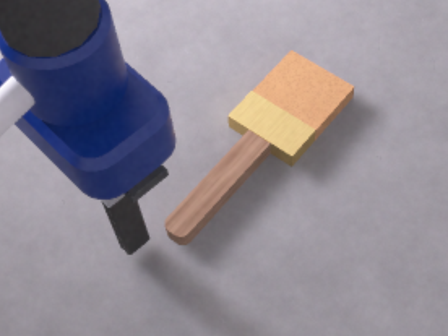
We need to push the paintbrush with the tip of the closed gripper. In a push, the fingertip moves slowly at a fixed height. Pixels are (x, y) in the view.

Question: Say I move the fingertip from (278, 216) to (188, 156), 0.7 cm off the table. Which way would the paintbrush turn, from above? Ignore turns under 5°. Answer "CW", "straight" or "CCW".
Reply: CW
